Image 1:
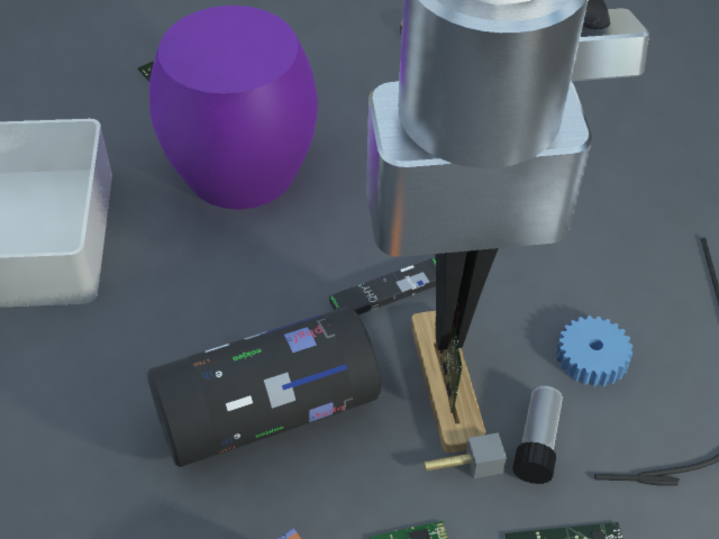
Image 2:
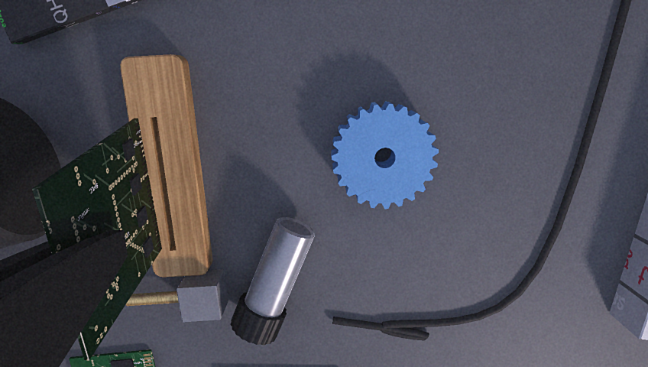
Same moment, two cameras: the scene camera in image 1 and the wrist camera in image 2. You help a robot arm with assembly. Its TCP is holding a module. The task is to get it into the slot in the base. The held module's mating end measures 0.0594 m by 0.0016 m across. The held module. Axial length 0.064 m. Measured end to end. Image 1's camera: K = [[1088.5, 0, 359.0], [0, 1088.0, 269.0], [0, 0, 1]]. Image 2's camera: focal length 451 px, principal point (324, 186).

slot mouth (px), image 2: (163, 186)
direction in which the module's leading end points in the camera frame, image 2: [0.03, -0.42, 0.91]

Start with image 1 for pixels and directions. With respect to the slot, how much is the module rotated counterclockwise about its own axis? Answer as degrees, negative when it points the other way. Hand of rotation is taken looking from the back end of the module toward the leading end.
-3

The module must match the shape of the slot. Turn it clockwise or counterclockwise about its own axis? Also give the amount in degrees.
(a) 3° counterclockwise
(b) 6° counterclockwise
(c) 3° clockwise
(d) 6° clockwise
a

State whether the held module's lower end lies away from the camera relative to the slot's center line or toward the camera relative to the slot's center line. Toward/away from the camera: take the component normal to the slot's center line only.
away

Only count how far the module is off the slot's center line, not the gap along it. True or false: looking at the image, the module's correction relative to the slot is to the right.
True

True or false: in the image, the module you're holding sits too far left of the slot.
True

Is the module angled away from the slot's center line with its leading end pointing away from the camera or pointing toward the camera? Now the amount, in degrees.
10° away
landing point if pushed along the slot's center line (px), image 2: (159, 180)
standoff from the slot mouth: 11 mm
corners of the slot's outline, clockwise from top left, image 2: (149, 117), (156, 117), (176, 250), (169, 250)
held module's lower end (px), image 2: (149, 187)

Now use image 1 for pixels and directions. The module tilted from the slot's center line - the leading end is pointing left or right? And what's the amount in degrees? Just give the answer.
1° left
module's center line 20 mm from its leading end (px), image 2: (128, 210)
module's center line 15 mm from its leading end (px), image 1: (445, 356)
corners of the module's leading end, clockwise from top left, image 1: (435, 325), (437, 325), (453, 411), (450, 411)
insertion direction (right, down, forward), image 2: [0.00, -0.26, 0.97]
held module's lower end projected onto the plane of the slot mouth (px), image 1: (442, 378)
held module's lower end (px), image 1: (443, 367)
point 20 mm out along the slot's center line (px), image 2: (146, 199)
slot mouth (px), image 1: (446, 381)
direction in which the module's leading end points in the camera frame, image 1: [0.00, 0.50, 0.86]

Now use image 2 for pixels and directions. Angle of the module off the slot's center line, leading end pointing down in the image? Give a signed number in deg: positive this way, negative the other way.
-10

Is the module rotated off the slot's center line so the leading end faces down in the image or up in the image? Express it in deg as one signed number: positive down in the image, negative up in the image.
-10
